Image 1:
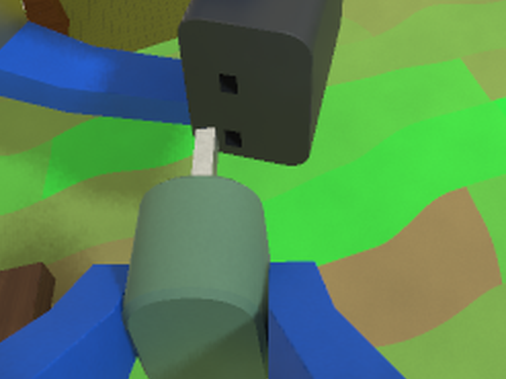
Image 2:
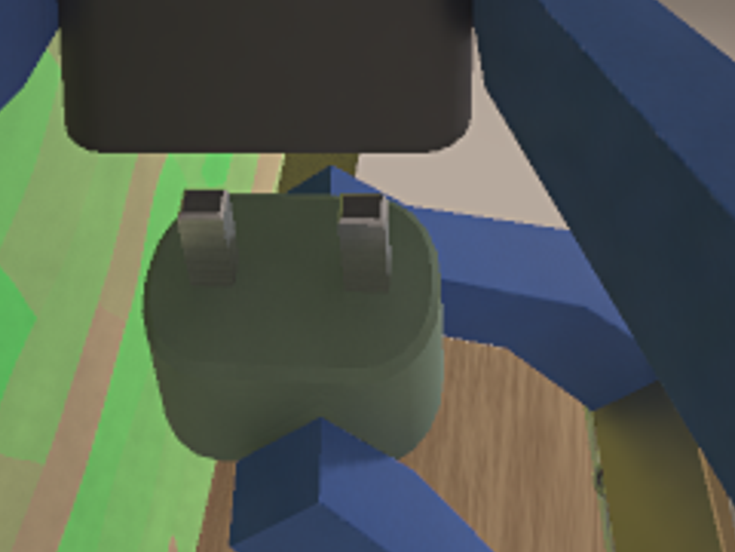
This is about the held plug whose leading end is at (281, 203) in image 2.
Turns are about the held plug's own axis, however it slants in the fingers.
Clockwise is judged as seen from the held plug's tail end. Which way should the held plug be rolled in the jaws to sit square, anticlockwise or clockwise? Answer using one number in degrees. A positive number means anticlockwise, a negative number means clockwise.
-3.5

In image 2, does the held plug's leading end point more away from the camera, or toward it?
toward
